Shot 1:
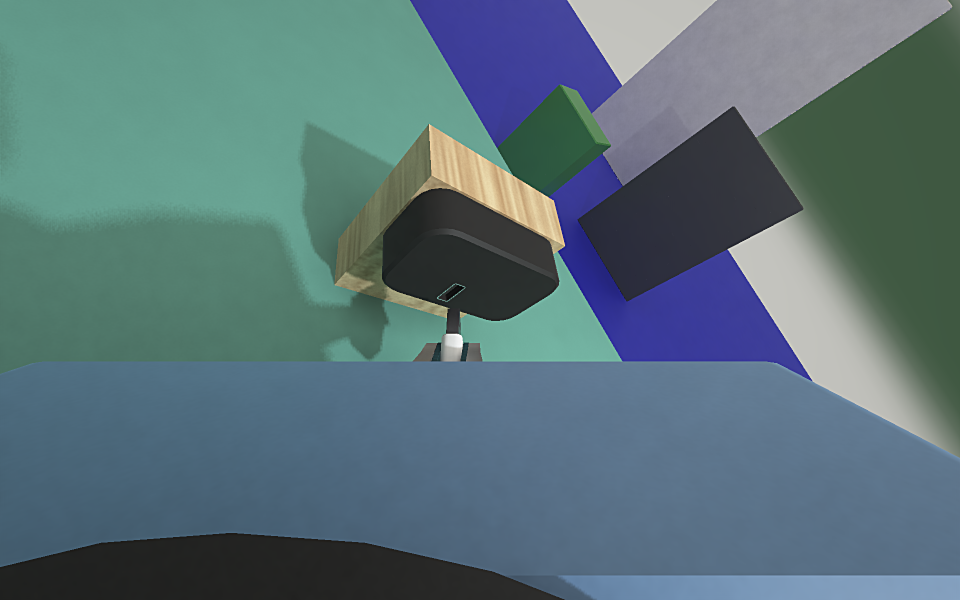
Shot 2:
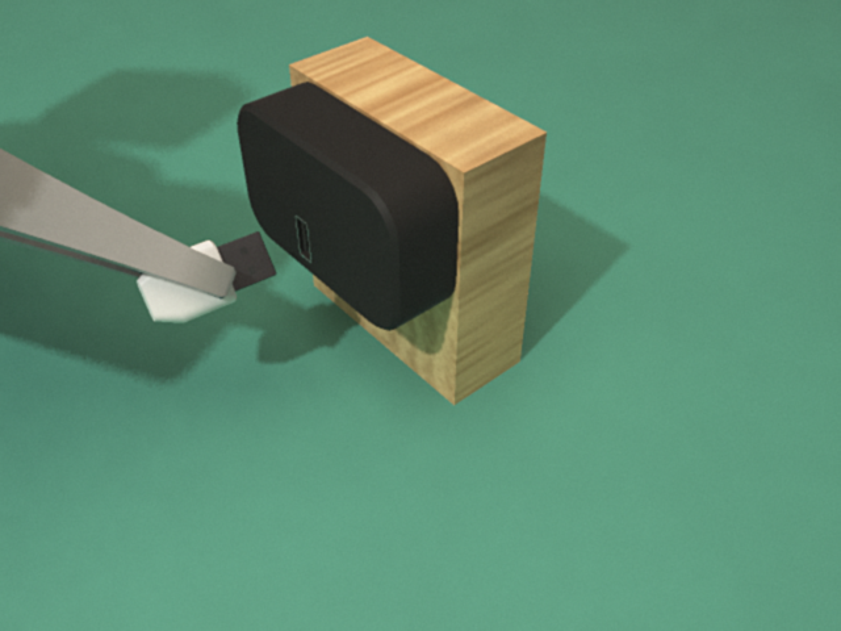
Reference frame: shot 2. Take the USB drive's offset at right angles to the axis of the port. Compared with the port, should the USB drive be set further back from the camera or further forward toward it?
Further back
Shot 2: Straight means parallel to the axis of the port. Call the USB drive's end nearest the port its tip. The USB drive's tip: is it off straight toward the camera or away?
Toward, by 5.8°.
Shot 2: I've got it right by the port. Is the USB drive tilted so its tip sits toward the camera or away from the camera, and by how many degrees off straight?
Tip toward the camera, 5.8°
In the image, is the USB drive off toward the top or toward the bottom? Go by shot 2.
Top
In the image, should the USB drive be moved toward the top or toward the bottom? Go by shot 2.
Bottom
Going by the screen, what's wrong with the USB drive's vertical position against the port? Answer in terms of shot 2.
It's high
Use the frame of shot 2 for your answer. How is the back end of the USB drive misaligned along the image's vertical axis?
Tilted up
